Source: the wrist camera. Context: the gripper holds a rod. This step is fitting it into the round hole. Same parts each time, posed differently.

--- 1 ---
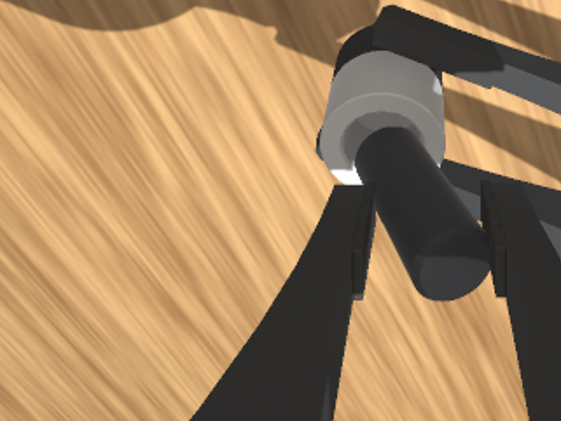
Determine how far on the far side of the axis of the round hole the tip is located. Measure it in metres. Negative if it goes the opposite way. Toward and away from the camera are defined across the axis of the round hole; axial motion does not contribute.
-0.0001
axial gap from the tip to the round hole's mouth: 0.0028 m

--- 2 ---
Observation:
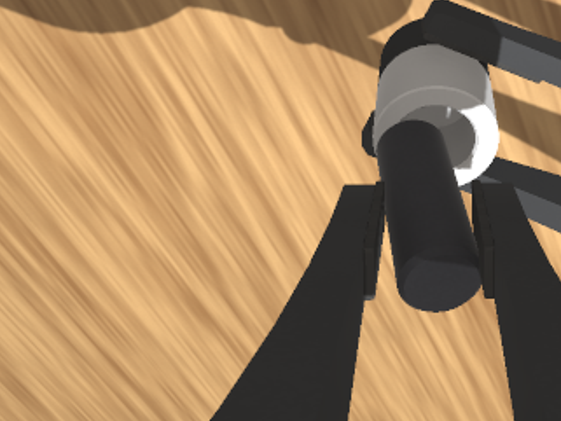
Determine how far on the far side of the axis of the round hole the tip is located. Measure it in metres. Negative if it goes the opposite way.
-0.0001
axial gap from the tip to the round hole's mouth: 0.0018 m

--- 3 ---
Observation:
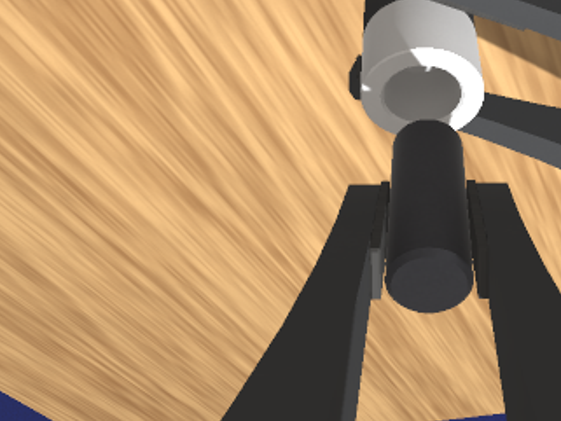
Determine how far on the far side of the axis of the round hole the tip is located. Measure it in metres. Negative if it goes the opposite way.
+0.0044
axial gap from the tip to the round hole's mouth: 0.0093 m

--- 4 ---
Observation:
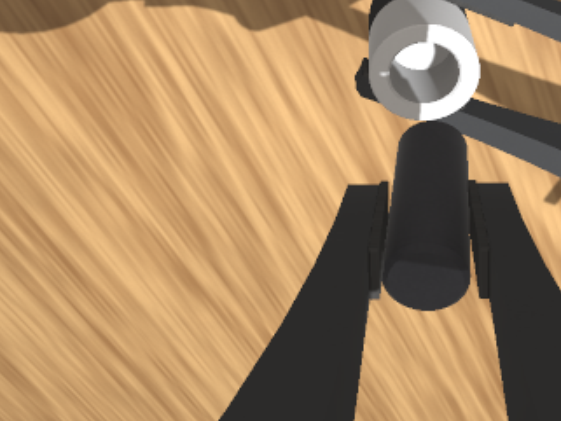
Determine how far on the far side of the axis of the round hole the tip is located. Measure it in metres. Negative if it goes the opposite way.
+0.0022
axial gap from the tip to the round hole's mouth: 0.0249 m

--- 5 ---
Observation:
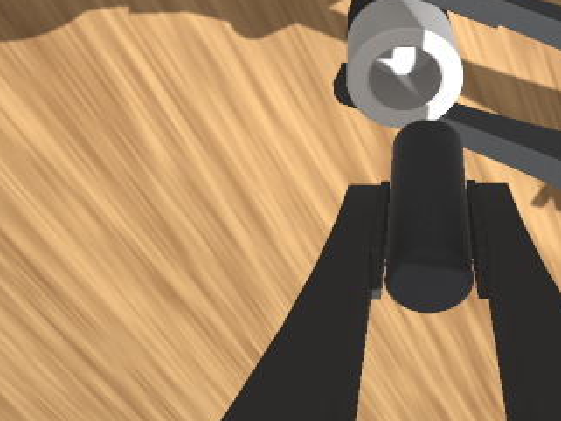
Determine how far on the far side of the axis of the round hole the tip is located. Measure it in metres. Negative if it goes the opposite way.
+0.0046
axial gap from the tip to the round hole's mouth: 0.0182 m

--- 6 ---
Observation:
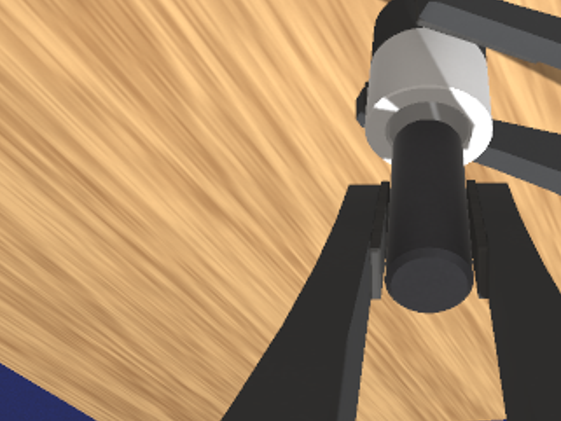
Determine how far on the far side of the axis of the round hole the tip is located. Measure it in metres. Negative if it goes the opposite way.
+0.0019
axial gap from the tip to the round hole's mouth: 0.0017 m

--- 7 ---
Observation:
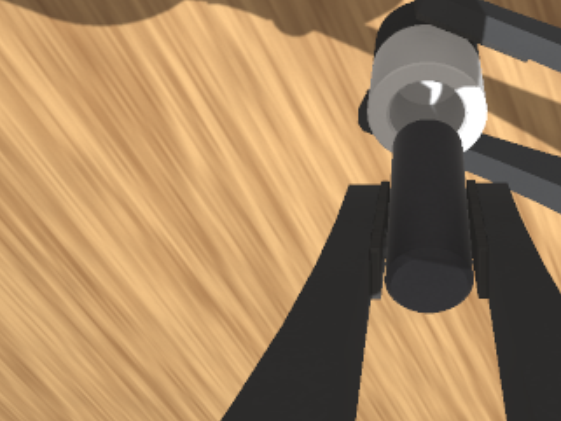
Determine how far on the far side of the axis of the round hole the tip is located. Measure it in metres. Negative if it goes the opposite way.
0.0000
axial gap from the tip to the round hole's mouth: 0.0108 m

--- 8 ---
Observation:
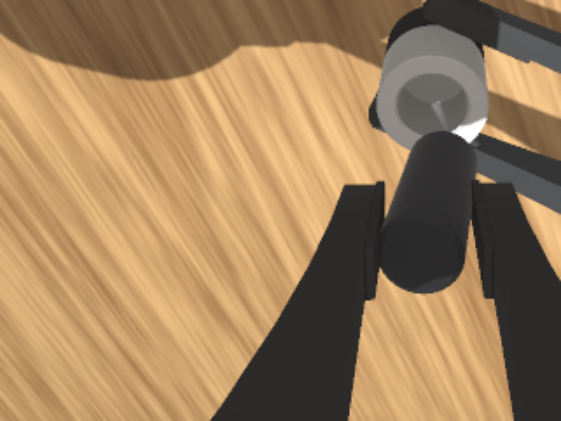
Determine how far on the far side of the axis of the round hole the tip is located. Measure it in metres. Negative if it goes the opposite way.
+0.0012
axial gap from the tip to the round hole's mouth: 0.0200 m
